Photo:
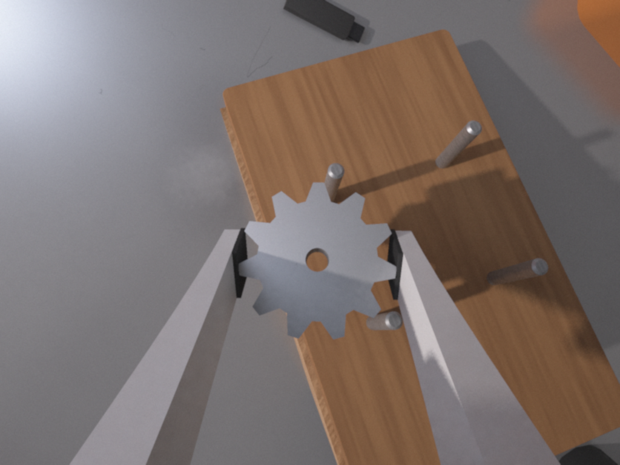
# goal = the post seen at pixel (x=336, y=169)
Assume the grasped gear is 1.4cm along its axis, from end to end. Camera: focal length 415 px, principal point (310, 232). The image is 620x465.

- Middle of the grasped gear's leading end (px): (317, 262)
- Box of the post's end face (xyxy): [330, 164, 342, 175]
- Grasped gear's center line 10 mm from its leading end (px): (317, 260)
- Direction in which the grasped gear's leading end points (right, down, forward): [0.02, 0.13, 0.99]
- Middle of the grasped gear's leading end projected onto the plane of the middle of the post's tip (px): (314, 267)
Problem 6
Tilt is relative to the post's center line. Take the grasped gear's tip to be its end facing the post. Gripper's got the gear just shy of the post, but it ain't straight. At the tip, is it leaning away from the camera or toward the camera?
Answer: Away
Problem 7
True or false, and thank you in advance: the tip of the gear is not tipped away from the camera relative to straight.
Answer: False
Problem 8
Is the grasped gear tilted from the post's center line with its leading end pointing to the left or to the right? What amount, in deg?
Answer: Right, 2°
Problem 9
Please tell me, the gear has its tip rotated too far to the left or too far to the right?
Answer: Too far to the right.
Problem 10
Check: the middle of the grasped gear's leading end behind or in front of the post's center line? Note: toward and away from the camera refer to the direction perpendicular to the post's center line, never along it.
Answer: In front
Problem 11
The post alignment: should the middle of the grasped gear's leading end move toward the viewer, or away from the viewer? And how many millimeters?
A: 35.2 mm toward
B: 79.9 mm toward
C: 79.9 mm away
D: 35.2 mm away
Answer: D
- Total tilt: 7°
